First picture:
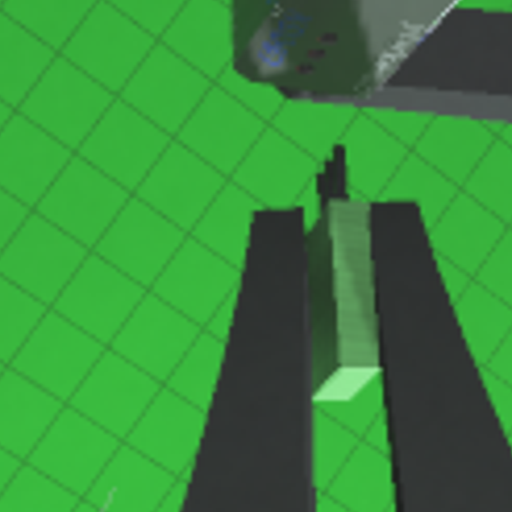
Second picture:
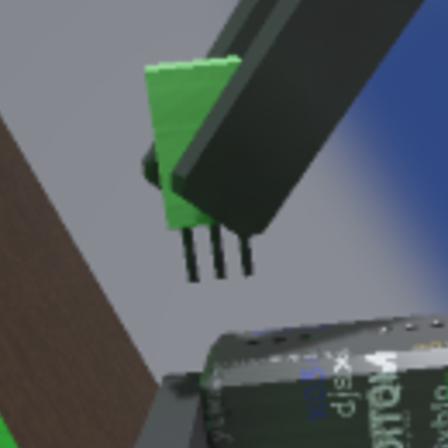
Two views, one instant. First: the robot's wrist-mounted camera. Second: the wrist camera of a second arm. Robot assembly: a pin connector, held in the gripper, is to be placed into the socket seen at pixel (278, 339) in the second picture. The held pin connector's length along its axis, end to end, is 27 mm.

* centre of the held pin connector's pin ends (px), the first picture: (330, 160)
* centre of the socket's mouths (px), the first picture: (316, 54)
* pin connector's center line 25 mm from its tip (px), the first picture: (344, 368)
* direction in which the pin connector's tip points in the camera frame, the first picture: [-0.06, -0.92, 0.38]
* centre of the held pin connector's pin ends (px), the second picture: (221, 278)
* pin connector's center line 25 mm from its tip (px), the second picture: (194, 79)
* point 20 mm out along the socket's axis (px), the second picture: (260, 191)
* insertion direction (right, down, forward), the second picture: [0.09, 0.94, 0.34]
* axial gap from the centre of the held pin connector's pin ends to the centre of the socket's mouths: 10 mm
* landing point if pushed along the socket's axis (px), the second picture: (231, 352)
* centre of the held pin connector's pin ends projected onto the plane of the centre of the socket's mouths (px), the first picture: (325, 84)
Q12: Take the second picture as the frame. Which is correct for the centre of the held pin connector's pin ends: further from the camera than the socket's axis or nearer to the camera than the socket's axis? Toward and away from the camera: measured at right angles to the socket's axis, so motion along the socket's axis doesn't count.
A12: nearer
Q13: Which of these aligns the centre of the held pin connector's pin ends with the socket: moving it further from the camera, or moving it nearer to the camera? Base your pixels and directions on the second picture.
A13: further
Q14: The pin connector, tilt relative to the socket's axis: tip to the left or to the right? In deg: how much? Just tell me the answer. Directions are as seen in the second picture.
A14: 0.0°
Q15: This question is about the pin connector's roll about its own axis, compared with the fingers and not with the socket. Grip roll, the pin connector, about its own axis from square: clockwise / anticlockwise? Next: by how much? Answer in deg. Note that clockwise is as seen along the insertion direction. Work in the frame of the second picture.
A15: clockwise, 17.9°
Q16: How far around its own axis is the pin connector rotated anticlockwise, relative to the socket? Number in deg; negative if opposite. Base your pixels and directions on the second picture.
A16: +6.6
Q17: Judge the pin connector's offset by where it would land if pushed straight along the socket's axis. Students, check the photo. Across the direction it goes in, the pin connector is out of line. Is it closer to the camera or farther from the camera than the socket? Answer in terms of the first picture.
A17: Farther
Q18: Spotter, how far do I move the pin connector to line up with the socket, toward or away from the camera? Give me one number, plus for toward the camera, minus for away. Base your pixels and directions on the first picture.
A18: +7 mm
